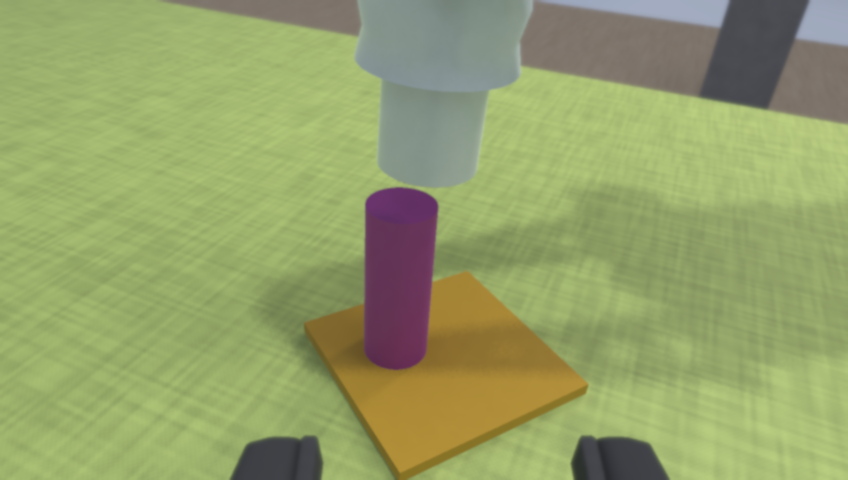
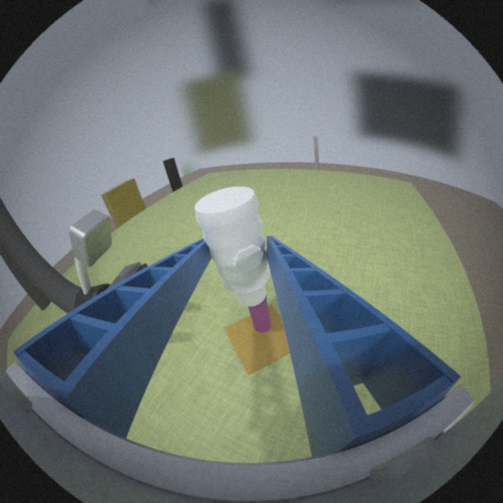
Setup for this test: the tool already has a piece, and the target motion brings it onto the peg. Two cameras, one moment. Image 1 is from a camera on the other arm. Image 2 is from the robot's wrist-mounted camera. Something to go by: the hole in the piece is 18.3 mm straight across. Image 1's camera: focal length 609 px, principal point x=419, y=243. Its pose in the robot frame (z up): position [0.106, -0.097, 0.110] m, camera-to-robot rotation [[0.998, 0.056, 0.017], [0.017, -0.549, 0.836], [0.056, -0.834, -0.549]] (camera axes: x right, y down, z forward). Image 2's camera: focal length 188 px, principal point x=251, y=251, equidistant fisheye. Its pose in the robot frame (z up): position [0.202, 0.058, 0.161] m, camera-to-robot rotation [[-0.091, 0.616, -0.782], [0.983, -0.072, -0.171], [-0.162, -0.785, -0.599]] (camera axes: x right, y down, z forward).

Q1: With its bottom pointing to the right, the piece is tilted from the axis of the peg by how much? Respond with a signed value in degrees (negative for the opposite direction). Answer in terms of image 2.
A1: +1

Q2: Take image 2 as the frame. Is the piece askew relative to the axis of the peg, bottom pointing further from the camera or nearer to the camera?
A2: further

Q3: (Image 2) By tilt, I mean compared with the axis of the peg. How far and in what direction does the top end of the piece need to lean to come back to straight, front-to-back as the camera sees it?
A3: 2° away from the camera

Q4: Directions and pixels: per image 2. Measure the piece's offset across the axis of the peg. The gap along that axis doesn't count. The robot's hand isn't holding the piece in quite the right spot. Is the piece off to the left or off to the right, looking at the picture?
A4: It's off to the left.

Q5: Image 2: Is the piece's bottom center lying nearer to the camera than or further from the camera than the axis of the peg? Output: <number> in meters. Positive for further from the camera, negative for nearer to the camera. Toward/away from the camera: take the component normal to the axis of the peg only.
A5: -0.0047

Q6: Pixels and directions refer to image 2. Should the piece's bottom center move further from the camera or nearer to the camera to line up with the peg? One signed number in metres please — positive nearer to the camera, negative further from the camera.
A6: -0.0047
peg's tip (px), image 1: x=401, y=204
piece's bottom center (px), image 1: x=426, y=163
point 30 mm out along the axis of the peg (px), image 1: x=407, y=84
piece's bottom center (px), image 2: x=251, y=294
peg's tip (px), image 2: x=256, y=298
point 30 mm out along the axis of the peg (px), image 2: x=250, y=273
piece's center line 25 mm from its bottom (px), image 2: x=244, y=272
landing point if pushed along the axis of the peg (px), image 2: x=253, y=303
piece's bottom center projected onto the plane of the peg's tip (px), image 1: x=423, y=209
